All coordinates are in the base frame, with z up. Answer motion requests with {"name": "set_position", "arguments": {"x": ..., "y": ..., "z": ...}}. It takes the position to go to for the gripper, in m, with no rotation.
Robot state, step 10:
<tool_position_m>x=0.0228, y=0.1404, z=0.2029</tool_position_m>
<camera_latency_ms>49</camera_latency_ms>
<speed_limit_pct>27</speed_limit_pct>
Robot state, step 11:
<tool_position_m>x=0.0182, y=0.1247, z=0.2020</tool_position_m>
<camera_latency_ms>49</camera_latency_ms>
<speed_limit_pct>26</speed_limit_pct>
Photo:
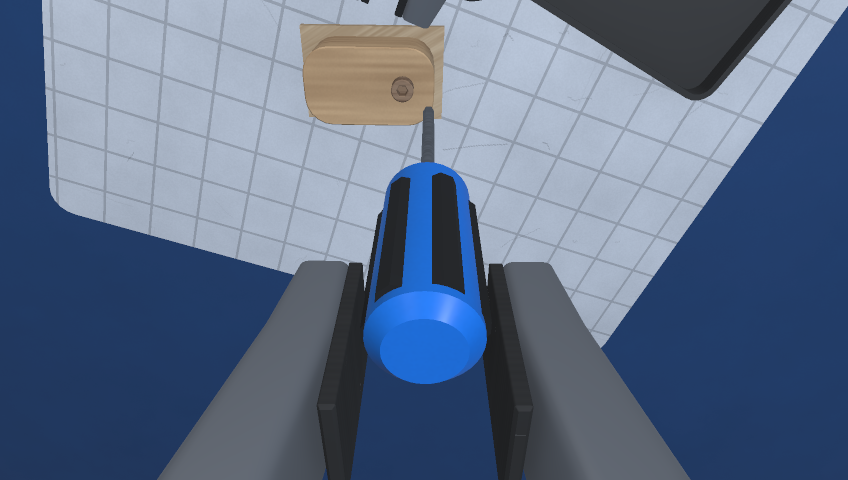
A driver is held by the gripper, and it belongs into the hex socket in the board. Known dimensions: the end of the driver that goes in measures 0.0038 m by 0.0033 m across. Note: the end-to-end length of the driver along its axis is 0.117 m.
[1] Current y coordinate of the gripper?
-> 0.1247 m

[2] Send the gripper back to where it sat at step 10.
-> {"name": "set_position", "arguments": {"x": 0.0228, "y": 0.1404, "z": 0.2029}}
